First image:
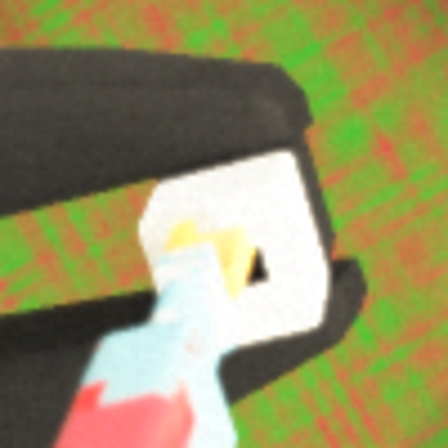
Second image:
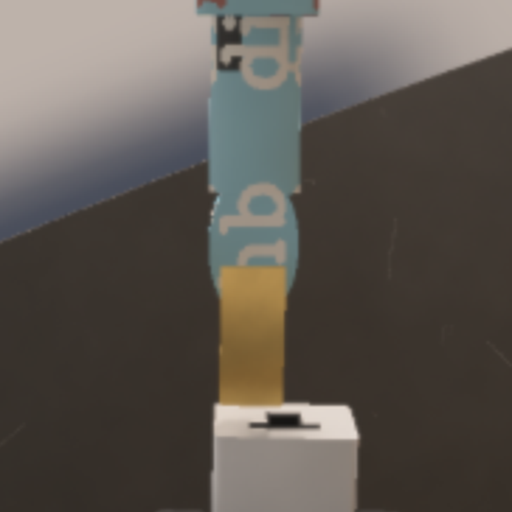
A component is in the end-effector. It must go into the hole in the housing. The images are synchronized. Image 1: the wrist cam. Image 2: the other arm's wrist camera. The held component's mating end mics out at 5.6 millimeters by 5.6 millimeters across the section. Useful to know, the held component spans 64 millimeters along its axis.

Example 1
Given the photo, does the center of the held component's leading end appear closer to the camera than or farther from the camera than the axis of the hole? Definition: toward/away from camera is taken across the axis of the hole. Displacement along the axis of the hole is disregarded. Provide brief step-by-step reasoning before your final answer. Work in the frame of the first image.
The first image: leading end at (216, 244), hole at (229, 272)
The second image: leading end at (250, 399), hole at (284, 420)
Let g be the gap along the axis, d the offset away from the first image's camera, and s the offset to the right in the first image
s ≈ -1.7 mm
In the first image it looks -1.9 mm out along the axis: 0.33 g + 0.95 d + 0.01 s = -1.9
In the second image it looks 1.8 mm out along the axis: 0.97 g - 0.13 d + 0.21 s = 1.8
Solving: g = 1.9 mm, d = -2.6 mm
Answer: Closer

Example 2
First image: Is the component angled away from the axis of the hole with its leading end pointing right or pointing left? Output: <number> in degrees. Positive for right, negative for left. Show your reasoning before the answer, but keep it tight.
Leading end at (216, 244)
30 mm back along its center line: (174, 373)
If it were straight, that would be at (174, 373)
The difference has a component of 0.0 px left
At about 14.22 px/mm, that's 0.0 / 14.22 = 0.0 mm
Its back end leans asin(0.0 / 30) = 0° that way
Answer: 0

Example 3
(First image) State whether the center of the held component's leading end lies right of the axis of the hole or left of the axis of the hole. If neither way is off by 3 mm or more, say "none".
none

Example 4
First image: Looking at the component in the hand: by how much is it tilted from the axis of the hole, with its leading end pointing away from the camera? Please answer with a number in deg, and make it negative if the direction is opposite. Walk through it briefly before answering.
If it were straight, the component would be seen about 18° from end-on
It's seen about 18° from end-on
Its back end leans 18 - 18 = 0°
Answer: 0

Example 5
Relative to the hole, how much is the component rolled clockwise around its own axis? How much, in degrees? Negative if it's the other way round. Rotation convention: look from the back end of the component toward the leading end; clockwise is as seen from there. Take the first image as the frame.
-1
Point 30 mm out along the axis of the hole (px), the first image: (189, 404)
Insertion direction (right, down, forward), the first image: [0.20, -0.38, 0.90]
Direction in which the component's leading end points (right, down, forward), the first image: [0.20, -0.38, 0.90]
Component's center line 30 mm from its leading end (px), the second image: (256, 65)
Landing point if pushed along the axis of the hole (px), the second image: (249, 419)
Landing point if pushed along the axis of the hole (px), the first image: (219, 237)
